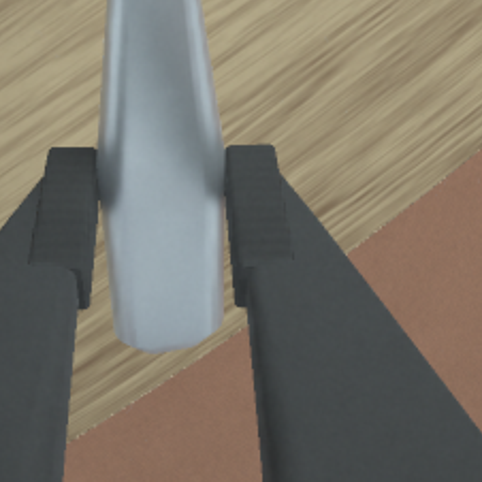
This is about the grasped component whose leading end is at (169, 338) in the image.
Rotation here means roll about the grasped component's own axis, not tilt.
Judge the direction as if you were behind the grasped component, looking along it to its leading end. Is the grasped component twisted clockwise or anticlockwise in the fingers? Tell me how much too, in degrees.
12° anticlockwise
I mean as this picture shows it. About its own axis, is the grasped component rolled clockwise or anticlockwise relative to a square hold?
Anticlockwise
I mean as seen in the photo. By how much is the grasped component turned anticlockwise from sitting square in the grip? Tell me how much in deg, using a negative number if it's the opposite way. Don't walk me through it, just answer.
12
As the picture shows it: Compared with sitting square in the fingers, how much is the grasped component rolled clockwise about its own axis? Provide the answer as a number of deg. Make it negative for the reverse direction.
-12
